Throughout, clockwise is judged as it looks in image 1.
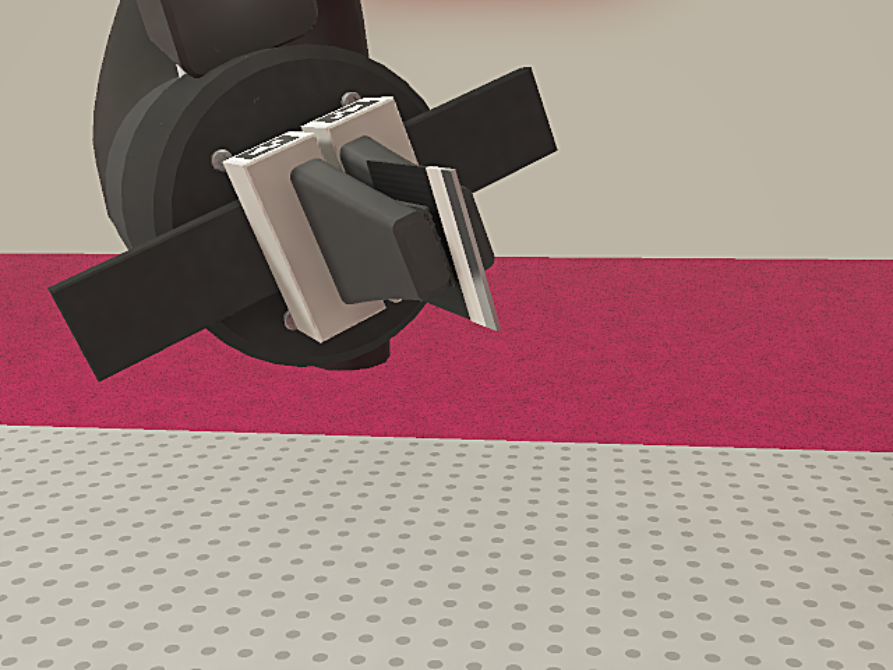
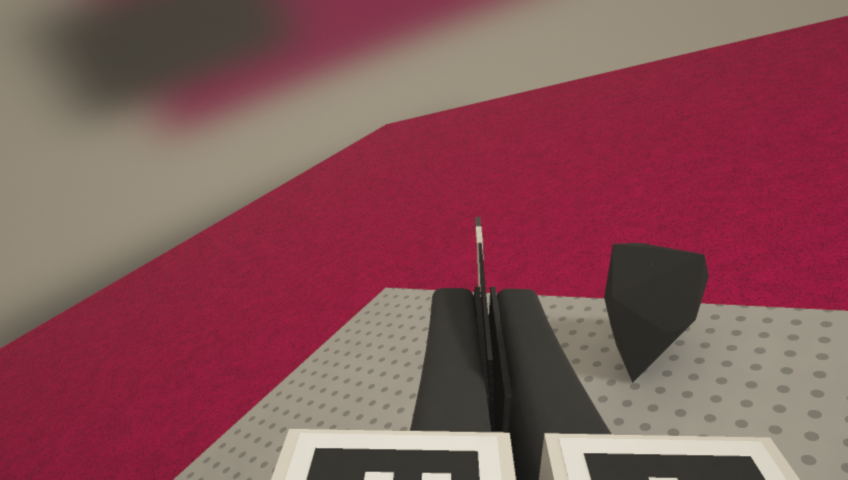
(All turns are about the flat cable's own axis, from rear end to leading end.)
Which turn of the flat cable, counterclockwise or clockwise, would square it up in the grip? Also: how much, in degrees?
counterclockwise, 4 degrees
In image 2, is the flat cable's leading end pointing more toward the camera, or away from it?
away
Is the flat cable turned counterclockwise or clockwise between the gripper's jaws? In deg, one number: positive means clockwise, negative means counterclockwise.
4
